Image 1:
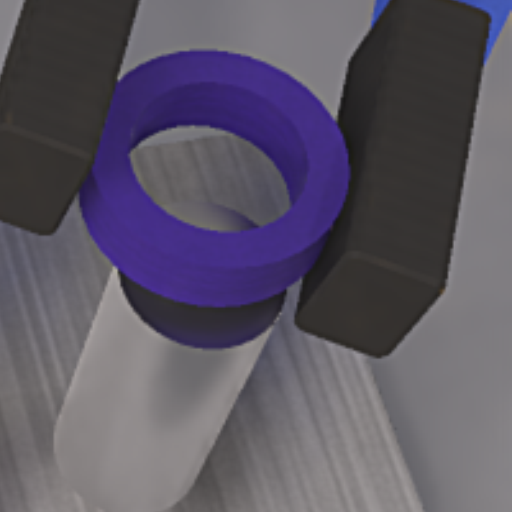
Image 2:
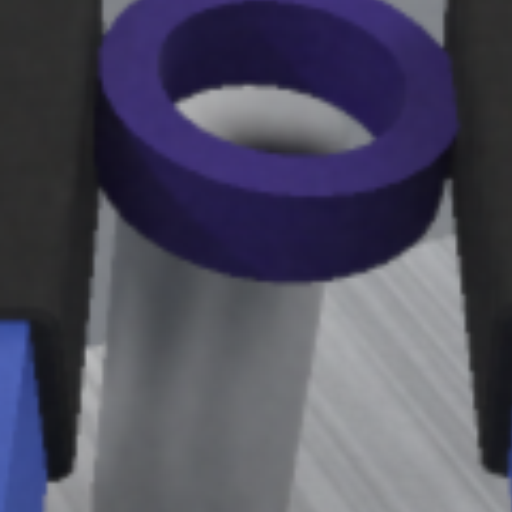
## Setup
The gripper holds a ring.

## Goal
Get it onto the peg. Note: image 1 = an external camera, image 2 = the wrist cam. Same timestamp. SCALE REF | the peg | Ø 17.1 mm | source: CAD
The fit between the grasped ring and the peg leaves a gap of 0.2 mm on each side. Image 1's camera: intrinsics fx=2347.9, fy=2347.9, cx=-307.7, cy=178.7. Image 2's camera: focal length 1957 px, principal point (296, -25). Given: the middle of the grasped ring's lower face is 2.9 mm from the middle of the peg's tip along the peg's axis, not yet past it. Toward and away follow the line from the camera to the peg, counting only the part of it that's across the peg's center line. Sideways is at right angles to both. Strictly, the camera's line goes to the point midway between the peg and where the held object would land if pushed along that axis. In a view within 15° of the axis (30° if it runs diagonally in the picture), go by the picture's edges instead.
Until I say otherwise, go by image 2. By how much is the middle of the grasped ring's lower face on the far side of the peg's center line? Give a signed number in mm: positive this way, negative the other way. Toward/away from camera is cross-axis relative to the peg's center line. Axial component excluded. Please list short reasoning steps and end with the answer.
Image 2: lower end at (267, 162), peg at (236, 132)
Image 1: lower end at (203, 198), peg at (202, 273)
Let g be the gap along the axis, d the offset away from image 2's camera, and s the offset to the right in image 2
s ≈ 2.6 mm
In image 2 it looks -1.8 mm out along the axis: 0.79 g + 0.61 d - 0.01 s = -1.8
In image 1 it looks 7.1 mm out along the axis: 0.52 g - 0.85 d - 0.05 s = 7.1
Solving: g = 2.9 mm, d = -6.7 mm
=> -6.7
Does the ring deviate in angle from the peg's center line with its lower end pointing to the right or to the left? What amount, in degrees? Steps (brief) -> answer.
Lower end at (267, 162)
10 mm back along its center line: (286, 51)
If it were straight, that would be at (283, 49)
The difference has a component of 3.5 px to the right
At about 14.43 px/mm, that's 3.5 / 14.43 = 0.2 mm
Its top leans asin(0.2 / 10) = 1° that way, so its lower end points to the left
=> 1° left
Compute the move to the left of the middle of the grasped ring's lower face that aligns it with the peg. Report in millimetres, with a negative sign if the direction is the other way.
2.6
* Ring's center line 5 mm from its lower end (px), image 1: (212, 171)
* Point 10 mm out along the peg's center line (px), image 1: (223, 224)
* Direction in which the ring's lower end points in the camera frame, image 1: [-0.01, 0.53, 0.85]
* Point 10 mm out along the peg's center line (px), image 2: (250, 24)
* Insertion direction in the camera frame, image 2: [-0.12, 0.83, 0.55]
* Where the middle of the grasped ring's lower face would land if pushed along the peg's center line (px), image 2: (263, 193)
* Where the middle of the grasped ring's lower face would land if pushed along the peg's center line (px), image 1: (197, 212)
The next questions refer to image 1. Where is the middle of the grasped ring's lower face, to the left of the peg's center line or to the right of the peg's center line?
Left
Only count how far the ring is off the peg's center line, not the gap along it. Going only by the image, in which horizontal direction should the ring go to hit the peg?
Rightward
